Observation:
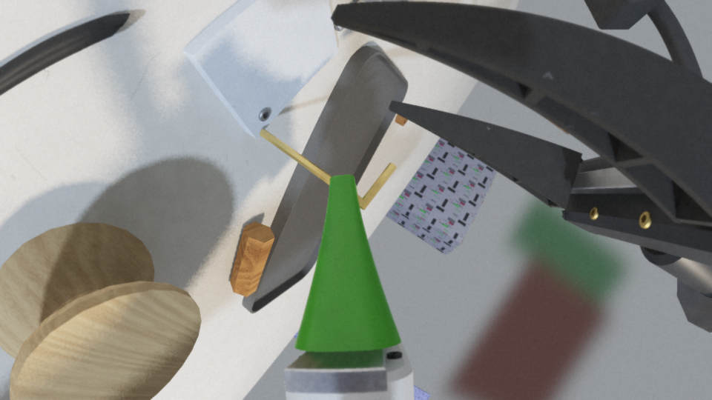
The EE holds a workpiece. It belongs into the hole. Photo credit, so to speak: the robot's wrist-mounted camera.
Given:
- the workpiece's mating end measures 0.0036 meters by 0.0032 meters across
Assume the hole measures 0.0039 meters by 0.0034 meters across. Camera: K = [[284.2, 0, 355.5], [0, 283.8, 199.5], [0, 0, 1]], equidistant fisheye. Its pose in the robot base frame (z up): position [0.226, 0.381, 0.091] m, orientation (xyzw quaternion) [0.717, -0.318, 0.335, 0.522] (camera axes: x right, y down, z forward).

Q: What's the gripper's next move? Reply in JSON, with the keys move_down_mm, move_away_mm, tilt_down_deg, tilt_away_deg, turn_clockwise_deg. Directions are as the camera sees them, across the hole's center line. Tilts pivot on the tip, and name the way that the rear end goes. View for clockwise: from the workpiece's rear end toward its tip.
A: {"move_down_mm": -7.4, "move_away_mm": -4.1, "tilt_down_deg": -2, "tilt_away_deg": -1, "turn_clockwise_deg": 0}
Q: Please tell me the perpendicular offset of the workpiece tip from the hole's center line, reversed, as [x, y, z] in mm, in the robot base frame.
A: [6.4, 5.5, 0.0]
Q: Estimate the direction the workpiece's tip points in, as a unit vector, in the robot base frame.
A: [0.03, 0.02, -1.00]
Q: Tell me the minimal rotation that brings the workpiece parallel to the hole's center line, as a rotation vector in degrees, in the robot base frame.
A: [-1, 2, 0]
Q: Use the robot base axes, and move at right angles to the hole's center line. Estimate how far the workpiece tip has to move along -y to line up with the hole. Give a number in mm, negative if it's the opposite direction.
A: -5.5
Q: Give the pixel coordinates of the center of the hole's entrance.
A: (265,115)
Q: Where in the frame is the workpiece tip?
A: (261,131)
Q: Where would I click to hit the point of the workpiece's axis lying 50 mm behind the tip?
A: (345,191)
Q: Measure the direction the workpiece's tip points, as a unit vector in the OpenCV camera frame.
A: [-0.79, -0.57, 0.22]
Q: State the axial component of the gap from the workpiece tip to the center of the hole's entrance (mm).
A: 0.2 mm
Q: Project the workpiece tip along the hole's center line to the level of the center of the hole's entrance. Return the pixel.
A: (261,131)
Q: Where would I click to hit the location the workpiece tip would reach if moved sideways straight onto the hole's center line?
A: (266,115)
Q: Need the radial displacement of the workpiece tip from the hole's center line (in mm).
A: 8.5 mm
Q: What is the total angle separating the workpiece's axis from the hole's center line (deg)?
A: 2°
